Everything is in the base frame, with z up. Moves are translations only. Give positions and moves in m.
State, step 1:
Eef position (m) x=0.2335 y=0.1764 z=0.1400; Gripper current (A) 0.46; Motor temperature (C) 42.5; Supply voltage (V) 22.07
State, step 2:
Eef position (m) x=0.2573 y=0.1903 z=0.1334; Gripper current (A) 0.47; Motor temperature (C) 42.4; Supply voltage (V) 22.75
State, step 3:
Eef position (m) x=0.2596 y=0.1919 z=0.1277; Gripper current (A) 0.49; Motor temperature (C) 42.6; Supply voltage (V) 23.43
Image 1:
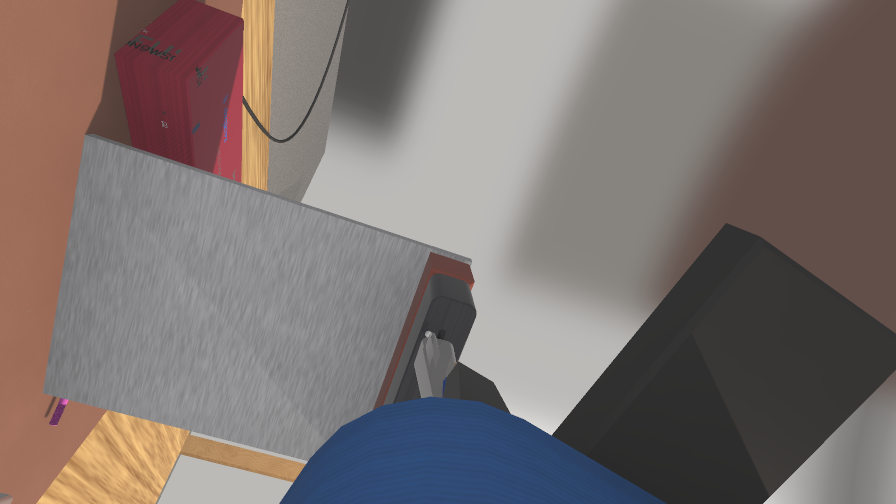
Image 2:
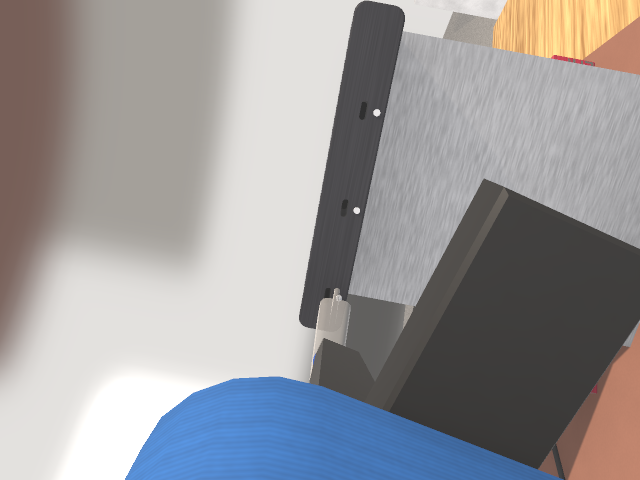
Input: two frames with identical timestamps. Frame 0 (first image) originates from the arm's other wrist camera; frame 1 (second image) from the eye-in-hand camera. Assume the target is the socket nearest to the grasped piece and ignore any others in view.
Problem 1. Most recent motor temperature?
42.6 C

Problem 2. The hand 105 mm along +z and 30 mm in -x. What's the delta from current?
x=-0.0300 y=0.0000 z=0.1050
